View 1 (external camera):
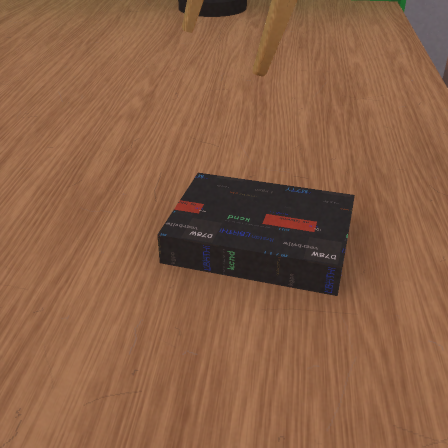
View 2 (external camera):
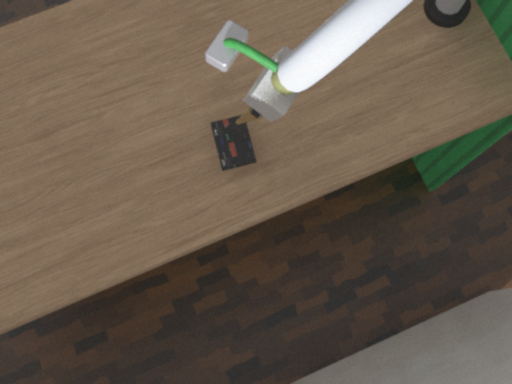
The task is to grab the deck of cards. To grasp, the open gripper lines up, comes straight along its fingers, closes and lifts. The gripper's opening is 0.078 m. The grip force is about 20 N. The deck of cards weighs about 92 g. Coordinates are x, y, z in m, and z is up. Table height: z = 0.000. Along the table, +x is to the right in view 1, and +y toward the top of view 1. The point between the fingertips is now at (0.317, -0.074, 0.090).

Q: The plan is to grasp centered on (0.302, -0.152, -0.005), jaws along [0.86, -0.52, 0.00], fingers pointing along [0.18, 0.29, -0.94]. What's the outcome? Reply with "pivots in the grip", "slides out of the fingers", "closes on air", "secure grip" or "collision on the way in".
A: collision on the way in
